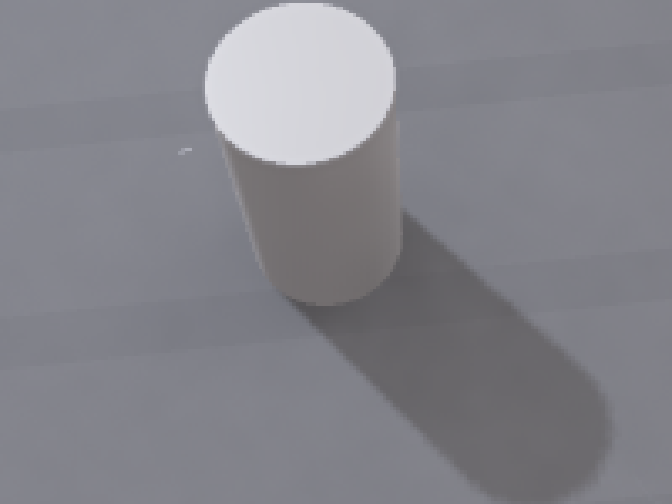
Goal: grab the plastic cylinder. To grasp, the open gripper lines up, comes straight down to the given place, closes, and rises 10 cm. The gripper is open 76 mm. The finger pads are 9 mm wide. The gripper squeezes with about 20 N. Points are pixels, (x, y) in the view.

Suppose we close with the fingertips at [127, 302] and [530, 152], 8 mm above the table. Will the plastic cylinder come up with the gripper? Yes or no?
Yes
